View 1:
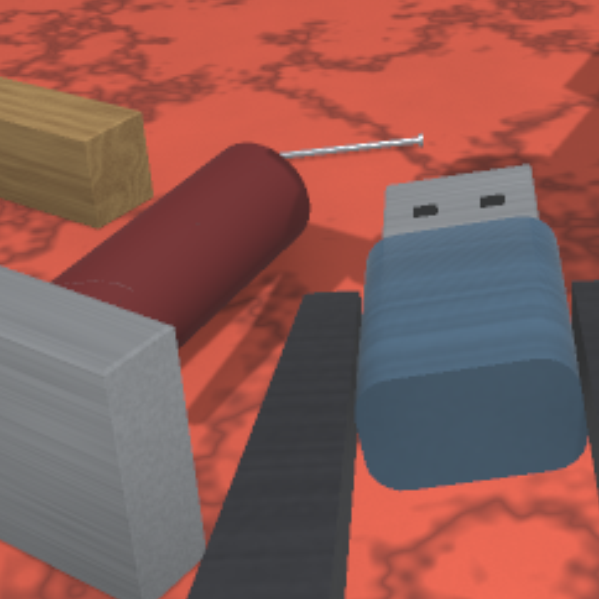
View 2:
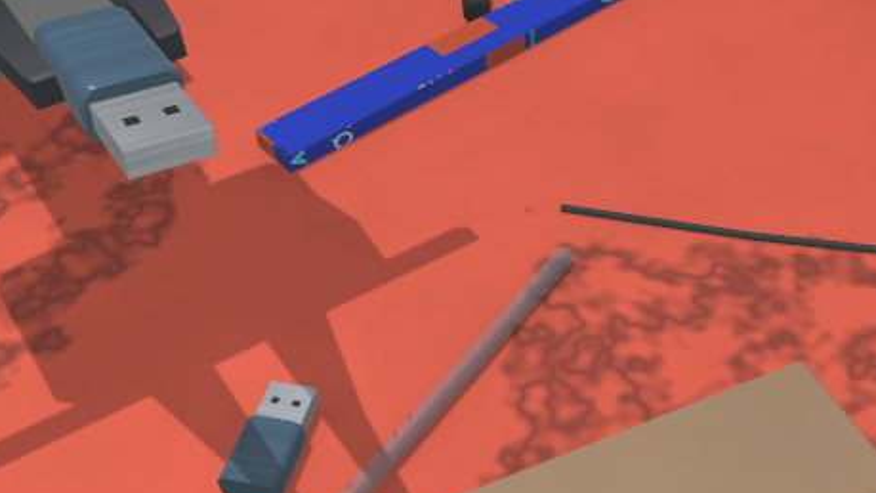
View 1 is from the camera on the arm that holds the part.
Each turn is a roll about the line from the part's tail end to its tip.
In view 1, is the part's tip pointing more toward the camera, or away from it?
Away
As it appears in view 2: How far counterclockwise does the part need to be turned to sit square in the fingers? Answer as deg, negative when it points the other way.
+7
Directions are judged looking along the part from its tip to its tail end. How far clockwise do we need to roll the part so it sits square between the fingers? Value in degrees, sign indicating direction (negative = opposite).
-7
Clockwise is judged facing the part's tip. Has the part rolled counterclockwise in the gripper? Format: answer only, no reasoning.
No
